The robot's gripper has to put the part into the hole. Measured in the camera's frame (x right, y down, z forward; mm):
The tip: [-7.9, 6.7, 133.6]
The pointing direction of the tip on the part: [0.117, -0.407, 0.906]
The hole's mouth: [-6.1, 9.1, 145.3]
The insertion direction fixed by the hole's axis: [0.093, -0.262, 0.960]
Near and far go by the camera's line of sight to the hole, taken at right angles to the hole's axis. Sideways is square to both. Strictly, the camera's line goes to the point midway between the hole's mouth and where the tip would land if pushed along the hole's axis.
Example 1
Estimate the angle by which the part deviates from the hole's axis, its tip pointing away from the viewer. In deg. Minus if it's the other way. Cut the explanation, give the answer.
-9

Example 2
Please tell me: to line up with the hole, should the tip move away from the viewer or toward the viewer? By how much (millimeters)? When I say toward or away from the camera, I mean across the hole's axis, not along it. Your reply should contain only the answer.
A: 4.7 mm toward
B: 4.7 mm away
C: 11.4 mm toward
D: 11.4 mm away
B

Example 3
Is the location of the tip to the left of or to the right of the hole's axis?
Left
